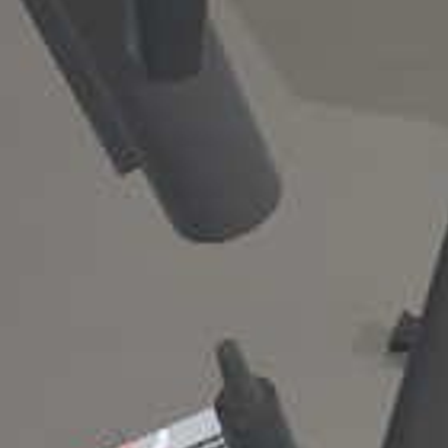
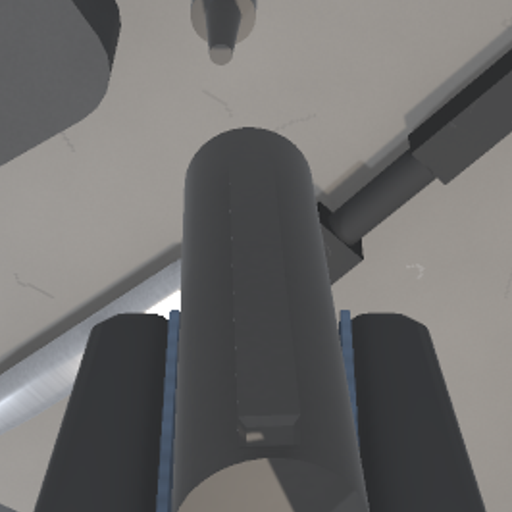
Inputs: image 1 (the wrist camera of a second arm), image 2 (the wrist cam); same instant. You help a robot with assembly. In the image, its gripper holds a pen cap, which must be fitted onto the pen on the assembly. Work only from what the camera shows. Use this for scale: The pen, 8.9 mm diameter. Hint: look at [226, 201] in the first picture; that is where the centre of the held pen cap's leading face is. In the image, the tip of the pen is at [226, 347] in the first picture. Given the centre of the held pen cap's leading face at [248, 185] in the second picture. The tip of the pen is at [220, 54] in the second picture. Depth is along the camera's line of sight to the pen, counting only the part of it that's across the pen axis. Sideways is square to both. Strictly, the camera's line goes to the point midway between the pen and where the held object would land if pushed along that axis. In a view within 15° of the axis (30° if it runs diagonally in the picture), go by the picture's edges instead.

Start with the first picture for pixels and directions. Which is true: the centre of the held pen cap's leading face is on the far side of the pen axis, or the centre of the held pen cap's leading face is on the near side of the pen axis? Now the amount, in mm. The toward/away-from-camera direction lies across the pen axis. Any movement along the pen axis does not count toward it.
far side, 4 mm
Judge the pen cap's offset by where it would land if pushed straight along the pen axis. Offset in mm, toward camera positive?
-4 mm
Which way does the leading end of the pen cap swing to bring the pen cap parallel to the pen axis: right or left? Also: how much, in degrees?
left, 6 degrees
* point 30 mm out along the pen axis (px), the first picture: [165, 177]
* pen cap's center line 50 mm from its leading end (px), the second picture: [268, 485]
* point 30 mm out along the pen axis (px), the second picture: [213, 186]
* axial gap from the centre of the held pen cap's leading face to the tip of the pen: 20 mm
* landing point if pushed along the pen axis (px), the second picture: [249, 98]
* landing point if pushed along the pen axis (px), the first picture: [261, 311]
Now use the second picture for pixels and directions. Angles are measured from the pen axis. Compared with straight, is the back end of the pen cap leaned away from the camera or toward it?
Toward the camera
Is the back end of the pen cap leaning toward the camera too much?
Yes
